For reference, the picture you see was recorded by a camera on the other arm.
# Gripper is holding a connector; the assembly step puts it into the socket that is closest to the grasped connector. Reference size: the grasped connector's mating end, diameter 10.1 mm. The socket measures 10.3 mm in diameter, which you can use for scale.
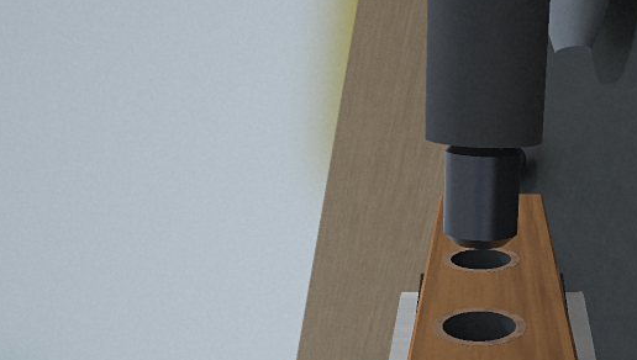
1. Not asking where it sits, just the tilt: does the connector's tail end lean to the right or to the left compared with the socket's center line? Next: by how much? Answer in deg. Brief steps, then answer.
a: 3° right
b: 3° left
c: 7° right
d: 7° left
Tip at [479, 242]
20 mm back along its center line: [485, 93]
If it were straight, that would be at [478, 94]
The difference has a component of 6.7 px to the right
At about 7.73 px/mm, that's 6.7 / 7.73 = 0.9 mm
Its tail end leans asin(0.9 / 20) = 3° that way, so its tip points to the left
=> a

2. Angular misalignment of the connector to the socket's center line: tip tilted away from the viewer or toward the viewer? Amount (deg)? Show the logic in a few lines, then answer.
If it were straight, the connector would be seen about 71° from end-on
It's seen about 76° from end-on
Its tail end leans 76 - 71 = 5° away from the viewer, so its tip points toward the viewer
=> 5° toward

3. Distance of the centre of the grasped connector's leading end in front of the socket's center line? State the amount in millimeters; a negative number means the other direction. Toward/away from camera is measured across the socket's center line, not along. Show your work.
Tip at [479, 242], socket at [479, 326]
Gap along the axis ≈ 11.6 mm
Pushed straight in, it lands at [480, 320]
Its miss has a component of 5.7 px away from the viewer
Scale that way ≈ 2.88 px/mm
Offset = 5.7 / 2.88 = 2.0 mm
=> -2.0

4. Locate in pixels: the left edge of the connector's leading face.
[454, 241]

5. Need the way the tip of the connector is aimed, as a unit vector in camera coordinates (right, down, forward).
[-0.04, 0.96, 0.28]

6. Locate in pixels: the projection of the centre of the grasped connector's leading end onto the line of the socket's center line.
[478, 247]
